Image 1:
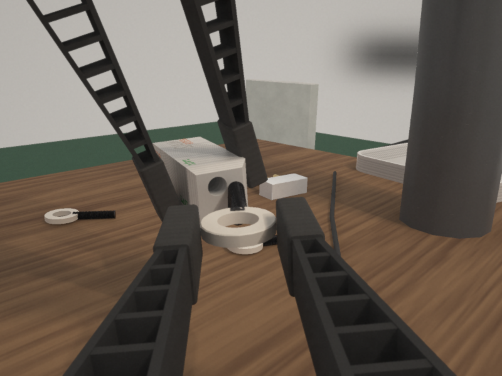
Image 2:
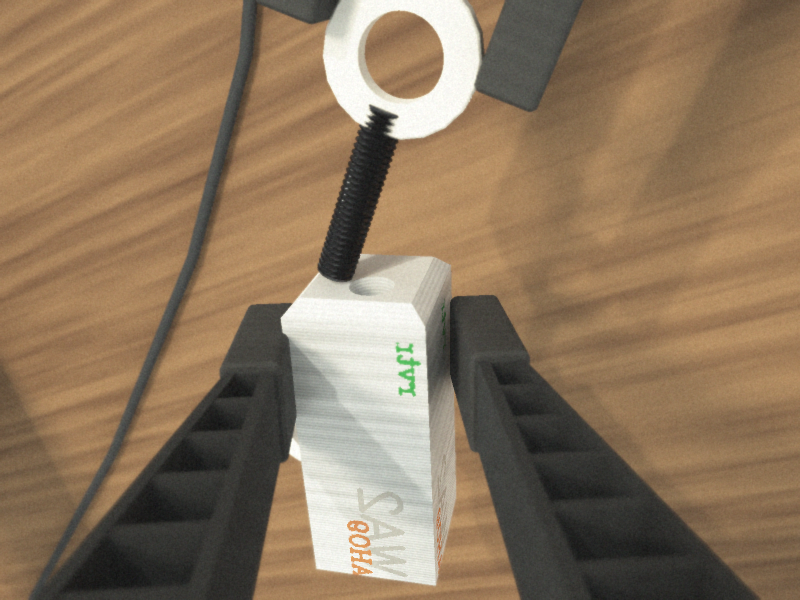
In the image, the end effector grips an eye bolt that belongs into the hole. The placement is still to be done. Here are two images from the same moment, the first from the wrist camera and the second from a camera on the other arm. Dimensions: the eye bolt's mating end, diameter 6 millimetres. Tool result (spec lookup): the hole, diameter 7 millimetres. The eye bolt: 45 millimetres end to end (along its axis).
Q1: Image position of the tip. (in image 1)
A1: [236, 188]
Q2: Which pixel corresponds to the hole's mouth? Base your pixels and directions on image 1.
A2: [217, 186]
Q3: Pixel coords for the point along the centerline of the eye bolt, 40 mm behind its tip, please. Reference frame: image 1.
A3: [239, 233]
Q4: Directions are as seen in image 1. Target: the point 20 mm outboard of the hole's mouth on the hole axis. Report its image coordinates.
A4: [240, 202]
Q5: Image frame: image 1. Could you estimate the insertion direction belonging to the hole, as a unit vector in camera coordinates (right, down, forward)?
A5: [-0.43, -0.26, 0.86]
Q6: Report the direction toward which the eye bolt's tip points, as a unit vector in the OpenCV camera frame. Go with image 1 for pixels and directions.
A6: [-0.07, -0.30, 0.95]
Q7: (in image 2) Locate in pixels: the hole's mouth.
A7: [371, 285]
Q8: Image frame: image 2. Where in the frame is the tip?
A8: [334, 272]
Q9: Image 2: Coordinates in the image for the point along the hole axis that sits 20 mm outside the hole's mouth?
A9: [361, 156]
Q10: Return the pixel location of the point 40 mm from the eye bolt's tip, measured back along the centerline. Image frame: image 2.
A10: [417, 11]
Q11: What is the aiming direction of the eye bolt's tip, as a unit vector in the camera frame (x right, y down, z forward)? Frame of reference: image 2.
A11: [-0.32, 0.81, 0.49]
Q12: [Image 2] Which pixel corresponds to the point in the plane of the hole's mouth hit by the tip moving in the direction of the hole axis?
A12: [335, 279]
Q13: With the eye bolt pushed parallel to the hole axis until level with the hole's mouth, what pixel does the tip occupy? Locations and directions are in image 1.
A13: [234, 188]
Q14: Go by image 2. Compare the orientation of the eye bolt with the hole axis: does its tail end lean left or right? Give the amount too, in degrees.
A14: right, 20°
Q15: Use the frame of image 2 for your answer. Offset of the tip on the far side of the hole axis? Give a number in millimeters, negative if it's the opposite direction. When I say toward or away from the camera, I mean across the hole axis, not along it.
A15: 4
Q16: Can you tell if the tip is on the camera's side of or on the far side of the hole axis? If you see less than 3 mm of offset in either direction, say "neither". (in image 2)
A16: far side
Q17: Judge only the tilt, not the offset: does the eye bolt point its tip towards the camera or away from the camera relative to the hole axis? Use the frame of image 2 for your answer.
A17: away
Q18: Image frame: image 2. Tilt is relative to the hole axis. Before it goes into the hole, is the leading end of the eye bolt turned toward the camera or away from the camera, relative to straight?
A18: away
